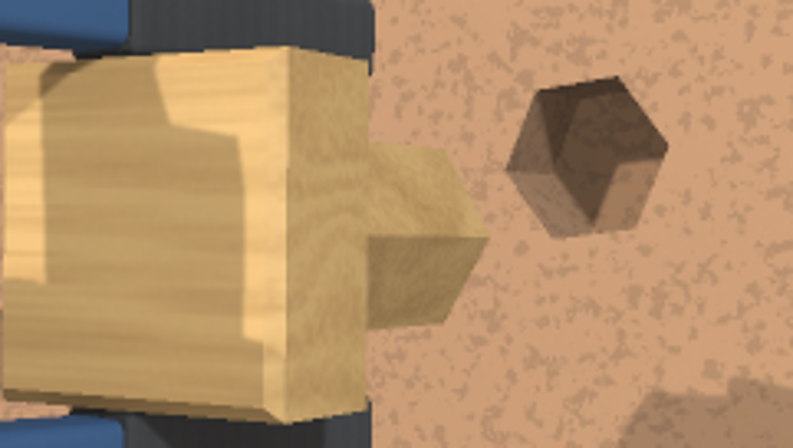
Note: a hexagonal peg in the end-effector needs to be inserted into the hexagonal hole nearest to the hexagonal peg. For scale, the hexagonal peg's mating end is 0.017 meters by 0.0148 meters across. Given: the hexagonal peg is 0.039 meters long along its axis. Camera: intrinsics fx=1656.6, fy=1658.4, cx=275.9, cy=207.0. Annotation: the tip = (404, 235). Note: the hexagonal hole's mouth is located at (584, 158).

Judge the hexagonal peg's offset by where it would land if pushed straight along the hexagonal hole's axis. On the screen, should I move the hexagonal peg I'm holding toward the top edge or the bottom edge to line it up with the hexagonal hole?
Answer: top
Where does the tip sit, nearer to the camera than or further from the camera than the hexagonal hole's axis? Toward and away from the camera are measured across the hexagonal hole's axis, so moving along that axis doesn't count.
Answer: Further
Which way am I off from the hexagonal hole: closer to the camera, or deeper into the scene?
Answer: Deeper into the scene.
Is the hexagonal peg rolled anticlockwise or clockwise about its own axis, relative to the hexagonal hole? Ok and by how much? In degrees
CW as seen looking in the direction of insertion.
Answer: 7.2 deg clockwise
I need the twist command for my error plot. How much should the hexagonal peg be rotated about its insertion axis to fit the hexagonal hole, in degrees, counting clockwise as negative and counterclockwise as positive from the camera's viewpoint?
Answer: 7.2°
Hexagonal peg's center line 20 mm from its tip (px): (279, 234)
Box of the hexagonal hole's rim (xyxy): [508, 77, 665, 238]
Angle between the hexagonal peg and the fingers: 16.3 deg
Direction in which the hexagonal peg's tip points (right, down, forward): [0.54, 0.02, 0.84]
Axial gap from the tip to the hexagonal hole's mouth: 34.7 mm
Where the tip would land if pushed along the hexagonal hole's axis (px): (563, 237)
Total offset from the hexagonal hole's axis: 8.5 mm
